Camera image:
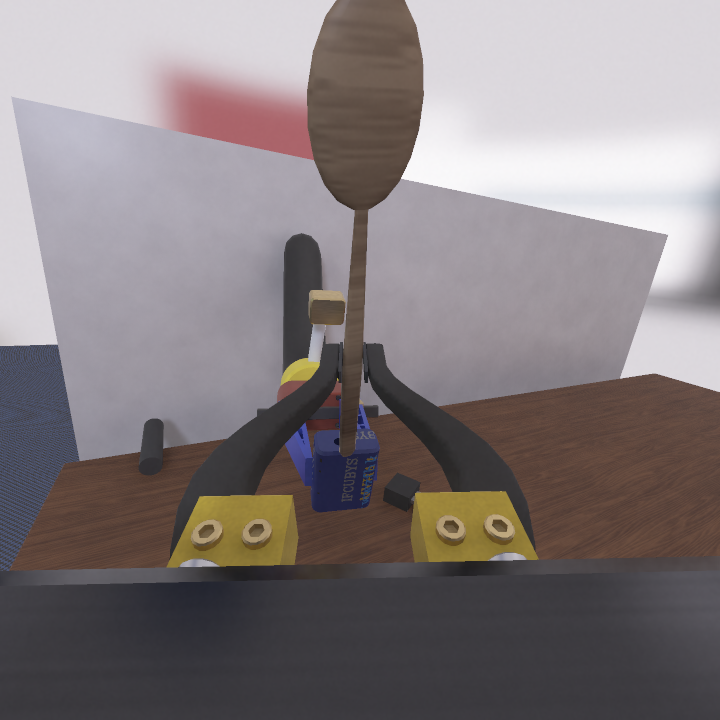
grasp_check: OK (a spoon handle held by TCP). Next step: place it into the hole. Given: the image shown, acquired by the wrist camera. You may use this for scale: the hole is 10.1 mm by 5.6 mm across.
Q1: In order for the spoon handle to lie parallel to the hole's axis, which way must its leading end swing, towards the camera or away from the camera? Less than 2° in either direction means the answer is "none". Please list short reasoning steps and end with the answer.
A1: If it were straight, the spoon handle would be seen about 46° from end-on
It's seen about 32° from end-on
Its rear end leans 46 - 32 = 14° towards the camera, so its leading end points away from the camera
Answer: towards
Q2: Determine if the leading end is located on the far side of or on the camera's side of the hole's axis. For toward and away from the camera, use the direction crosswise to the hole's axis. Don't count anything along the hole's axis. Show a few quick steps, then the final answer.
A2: Leading end at (346, 454), hole at (343, 441)
Gap along the axis ≈ 0.5 mm
Pushed straight in, it lands at (346, 455)
Its miss has a component of 13.3 px towards the camera
Scale that way ≈ 1.37 px/mm
Offset = 13.3 / 1.37 = 9.7 mm
Answer: camera's side
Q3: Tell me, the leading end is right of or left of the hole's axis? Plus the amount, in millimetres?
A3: right, 2.7 mm
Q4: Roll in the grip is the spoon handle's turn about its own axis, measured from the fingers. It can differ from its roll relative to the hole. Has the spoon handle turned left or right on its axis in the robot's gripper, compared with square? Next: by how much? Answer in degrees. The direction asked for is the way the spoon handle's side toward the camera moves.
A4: right, 19°
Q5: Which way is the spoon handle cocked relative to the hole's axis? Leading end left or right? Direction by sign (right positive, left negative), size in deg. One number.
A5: 2
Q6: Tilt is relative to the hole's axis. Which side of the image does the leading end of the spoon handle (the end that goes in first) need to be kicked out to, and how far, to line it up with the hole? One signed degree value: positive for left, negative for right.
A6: 2°
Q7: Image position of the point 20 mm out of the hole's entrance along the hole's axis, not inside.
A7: (346, 411)
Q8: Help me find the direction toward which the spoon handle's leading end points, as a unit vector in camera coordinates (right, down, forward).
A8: [-0.06, 0.74, 0.67]
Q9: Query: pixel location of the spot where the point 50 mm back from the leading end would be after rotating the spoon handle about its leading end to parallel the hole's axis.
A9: (357, 369)
